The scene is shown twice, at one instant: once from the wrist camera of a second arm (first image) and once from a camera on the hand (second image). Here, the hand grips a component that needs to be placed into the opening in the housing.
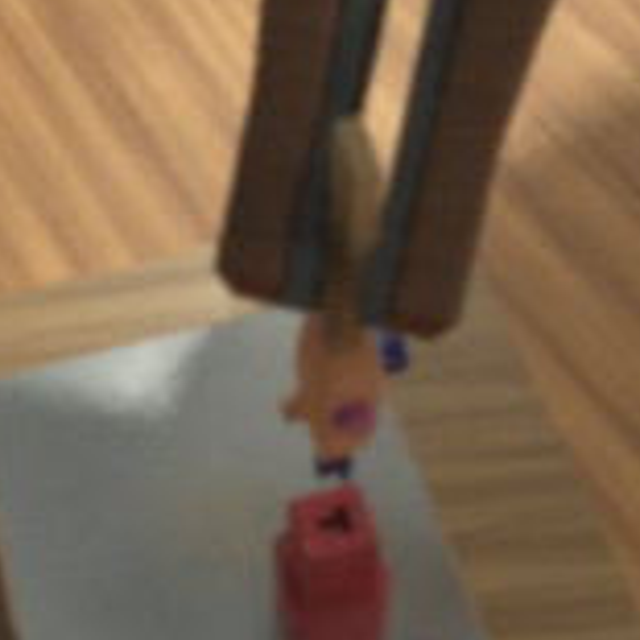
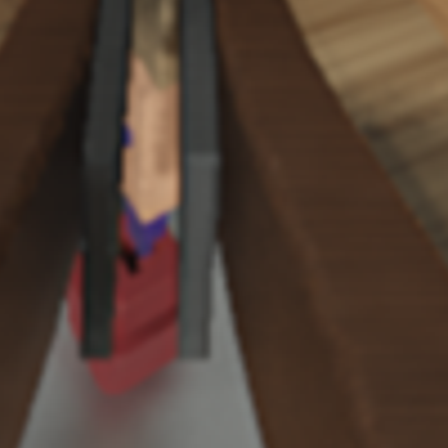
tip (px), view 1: (330, 471)
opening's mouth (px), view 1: (333, 521)
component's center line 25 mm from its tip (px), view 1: (338, 380)
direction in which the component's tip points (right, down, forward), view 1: [-0.01, 0.37, 0.93]
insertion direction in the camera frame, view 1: [0.00, 0.48, 0.88]
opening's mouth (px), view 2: (137, 251)
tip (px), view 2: (149, 237)
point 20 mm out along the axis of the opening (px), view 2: (146, 190)
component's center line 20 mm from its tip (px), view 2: (152, 150)
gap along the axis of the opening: 9.8 mm
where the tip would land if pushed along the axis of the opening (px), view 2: (144, 265)
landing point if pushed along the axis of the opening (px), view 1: (329, 509)
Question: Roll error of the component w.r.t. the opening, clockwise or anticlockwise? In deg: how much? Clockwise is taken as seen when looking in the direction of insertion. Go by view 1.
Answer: Unclear from this view: probably between 24 degrees clockwise and 8 degrees anticlockwise. I'd look again from closer, or from another side.
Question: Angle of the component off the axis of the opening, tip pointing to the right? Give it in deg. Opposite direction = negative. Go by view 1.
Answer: -1
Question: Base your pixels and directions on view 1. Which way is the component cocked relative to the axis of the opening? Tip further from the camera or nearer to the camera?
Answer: further
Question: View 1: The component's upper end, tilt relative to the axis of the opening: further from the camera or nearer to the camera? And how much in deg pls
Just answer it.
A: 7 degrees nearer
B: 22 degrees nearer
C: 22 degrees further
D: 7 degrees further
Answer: A
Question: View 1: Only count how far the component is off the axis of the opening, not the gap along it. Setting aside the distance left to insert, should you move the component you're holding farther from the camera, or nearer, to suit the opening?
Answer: Nearer
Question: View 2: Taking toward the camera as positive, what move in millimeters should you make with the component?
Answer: -1.5 mm
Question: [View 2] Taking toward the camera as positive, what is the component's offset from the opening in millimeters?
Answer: 1.5 mm
